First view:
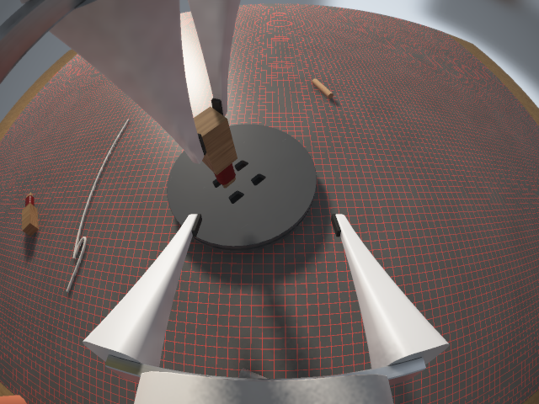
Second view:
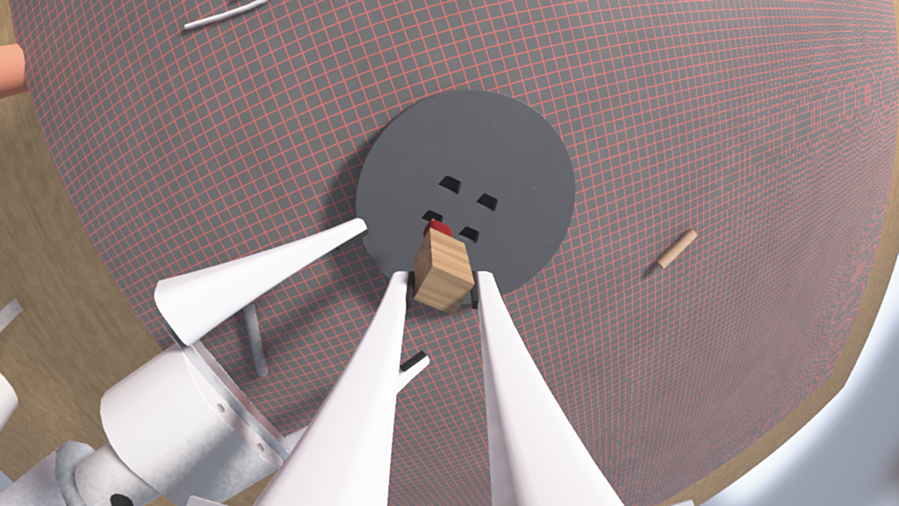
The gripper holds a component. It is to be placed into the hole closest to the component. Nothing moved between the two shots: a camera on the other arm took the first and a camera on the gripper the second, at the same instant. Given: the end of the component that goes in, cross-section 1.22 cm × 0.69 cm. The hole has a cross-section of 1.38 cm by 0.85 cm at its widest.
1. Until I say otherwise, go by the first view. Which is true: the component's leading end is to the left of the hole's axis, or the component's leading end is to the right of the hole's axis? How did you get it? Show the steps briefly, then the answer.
Tip at [228, 182], hole at [235, 196]
Gap along the axis ≈ 20.1 mm
Pushed straight in, it lands at [232, 196]
Its miss has a component of 3.5 px to the left
Scale that way ≈ 1.16 px/mm
Offset = 3.5 / 1.16 = 3.0 mm
=> Left

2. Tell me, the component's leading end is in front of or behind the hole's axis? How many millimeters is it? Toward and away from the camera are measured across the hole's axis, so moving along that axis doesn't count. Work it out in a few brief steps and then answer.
The first view: tip at [228, 182], hole at [235, 196]
The second view: tip at [436, 225], hole at [433, 218]
Let g be the gap along the axis, d the offset away from the first view's camera, and s the offset to the right in the first view
s ≈ -3.0 mm
In the first view it looks 12.3 mm out along the axis: 0.56 g + 0.83 d + 0.01 s = 12.3
In the second view it looks 0.4 mm across the axis (right is positive): 0.96 d + 0.28 s = 0.4
Solving: g = 20.1 mm, d = 1.3 mm
=> 1.3 mm behind

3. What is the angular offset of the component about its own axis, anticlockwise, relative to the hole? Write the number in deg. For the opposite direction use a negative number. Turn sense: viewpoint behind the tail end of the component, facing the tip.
0

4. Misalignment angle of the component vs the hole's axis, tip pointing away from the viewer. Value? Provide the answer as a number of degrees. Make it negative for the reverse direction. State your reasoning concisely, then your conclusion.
If it were straight, the component would be seen about 38° from end-on
It's seen about 33° from end-on
Its tail end leans 38 - 33 = 5° toward the viewer, so its tip points away from the viewer
=> 5

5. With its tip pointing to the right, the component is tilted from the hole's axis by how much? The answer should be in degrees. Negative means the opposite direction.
3

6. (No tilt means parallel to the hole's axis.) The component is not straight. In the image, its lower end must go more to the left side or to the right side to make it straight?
left
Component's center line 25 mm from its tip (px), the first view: [221, 164]
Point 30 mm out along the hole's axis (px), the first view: [230, 175]
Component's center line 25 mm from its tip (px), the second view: [438, 244]
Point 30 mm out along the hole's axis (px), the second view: [440, 238]
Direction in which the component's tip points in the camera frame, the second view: [-0.07, -0.44, 0.90]
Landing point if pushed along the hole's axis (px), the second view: [432, 213]

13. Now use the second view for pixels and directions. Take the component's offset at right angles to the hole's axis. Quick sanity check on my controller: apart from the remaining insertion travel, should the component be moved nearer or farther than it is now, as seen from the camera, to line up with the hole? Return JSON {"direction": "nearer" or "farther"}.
{"direction": "farther"}

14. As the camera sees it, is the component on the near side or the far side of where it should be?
the near side
